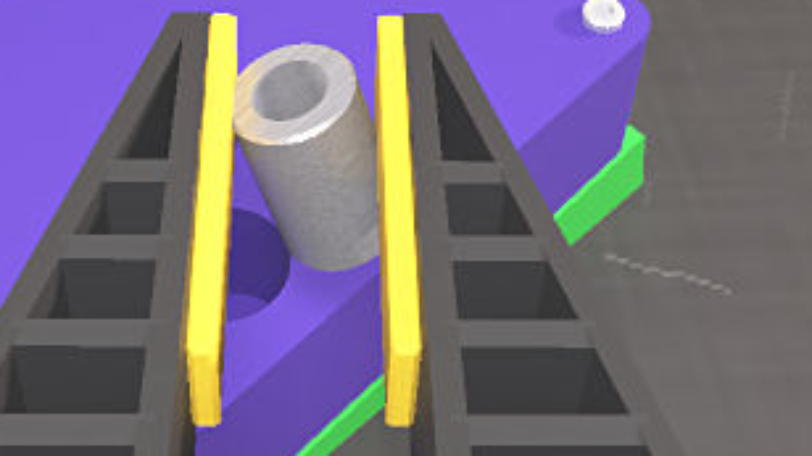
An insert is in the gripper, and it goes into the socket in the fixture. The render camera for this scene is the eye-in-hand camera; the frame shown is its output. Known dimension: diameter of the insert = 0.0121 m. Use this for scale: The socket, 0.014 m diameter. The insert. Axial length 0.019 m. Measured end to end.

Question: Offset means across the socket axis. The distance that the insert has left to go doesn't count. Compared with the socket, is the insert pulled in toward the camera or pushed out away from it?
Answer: Pulled in
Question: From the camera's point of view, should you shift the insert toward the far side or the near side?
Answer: The far side
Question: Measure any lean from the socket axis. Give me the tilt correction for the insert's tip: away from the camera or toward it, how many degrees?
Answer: Away from the camera, 6°
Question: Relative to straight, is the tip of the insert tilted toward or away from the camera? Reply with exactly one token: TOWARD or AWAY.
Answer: TOWARD
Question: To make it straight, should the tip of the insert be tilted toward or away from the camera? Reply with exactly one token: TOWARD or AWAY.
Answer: AWAY
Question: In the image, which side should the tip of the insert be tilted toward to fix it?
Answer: Left
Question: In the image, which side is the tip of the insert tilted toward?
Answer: Right
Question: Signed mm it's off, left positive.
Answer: -12.0 mm
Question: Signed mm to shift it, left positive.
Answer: 12.0 mm
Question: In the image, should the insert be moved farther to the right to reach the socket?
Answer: No
